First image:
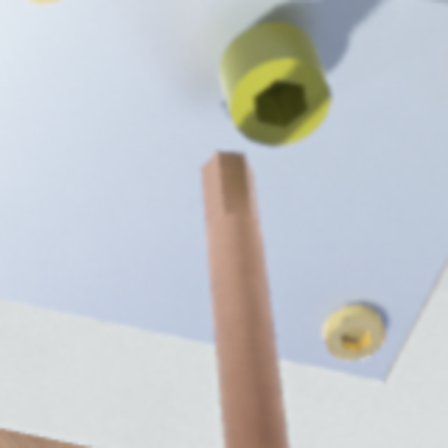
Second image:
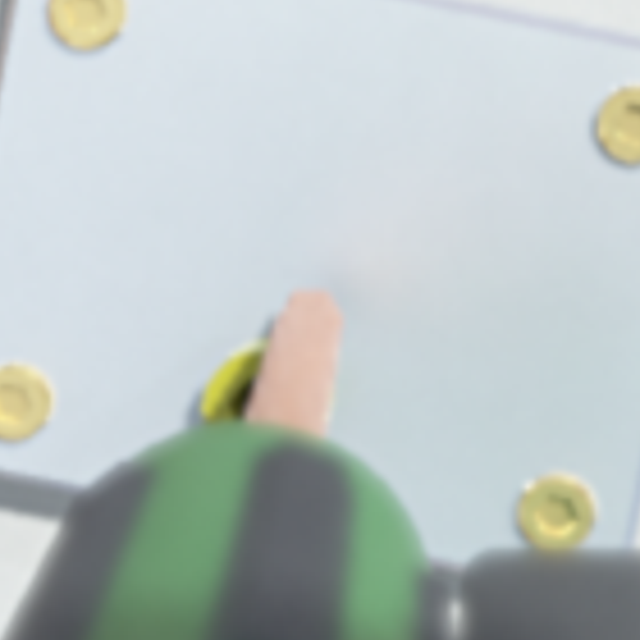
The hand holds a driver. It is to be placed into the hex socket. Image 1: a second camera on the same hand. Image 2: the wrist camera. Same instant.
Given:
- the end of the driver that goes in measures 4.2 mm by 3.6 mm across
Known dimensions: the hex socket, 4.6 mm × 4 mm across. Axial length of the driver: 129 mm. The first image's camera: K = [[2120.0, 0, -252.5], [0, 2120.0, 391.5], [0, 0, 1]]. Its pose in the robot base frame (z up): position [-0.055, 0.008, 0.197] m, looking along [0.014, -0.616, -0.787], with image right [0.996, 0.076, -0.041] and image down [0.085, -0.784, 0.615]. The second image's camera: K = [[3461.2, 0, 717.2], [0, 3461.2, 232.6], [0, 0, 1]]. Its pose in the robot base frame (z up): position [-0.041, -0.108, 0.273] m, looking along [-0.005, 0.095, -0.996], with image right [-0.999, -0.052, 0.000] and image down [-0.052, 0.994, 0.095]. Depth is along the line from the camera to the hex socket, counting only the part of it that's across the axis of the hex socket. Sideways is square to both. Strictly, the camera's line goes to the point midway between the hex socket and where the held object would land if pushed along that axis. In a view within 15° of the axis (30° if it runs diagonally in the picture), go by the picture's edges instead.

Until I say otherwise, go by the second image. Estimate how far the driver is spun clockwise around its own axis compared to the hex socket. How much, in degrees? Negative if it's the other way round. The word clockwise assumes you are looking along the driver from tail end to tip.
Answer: -12

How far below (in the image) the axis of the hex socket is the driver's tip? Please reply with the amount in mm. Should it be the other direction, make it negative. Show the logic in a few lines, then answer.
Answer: Tip at (310, 317), hex socket at (262, 408)
Gap along the axis ≈ 0.3 mm
Pushed straight in, it lands at (311, 316)
Its miss has a component of 92.3 px up in the image
Scale that way ≈ 15.32 px/mm
Offset = 92.3 / 15.32 = 6.0 mm
Final answer: -6.0

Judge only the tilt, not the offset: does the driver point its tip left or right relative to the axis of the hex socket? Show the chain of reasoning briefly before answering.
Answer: Tip at (310, 317)
50 mm back along its center line: (279, 454)
If it were straight, that would be at (194, 435)
The difference has a component of 84.3 px right
At about 19.9 px/mm, that's 84.3 / 19.9 = 4.2 mm
Its tail end leans asin(4.2 / 50) = 5° that way, so its tip points left
Final answer: Left

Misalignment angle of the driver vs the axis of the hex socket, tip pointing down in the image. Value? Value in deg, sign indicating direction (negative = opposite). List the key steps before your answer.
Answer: Tip at (310, 317)
50 mm back along its center line: (279, 454)
If it were straight, that would be at (194, 435)
The difference has a component of 20.1 px down in the image
At about 19.7 px/mm, that's 20.1 / 19.7 = 1.0 mm
Its tail end leans asin(1.0 / 50) = 1° that way, so its tip points up in the image
Final answer: -1

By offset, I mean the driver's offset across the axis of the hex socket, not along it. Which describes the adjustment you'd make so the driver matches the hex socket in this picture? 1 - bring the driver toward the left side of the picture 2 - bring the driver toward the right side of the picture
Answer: 1

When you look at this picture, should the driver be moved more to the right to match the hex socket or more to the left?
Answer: left
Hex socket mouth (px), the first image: (280, 103)
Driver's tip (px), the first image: (227, 169)
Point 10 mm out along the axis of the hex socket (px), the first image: (301, 171)
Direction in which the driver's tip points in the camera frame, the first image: [0.13, -0.59, 0.80]
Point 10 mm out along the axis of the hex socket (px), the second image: (241, 432)
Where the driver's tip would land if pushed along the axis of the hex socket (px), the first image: (226, 167)
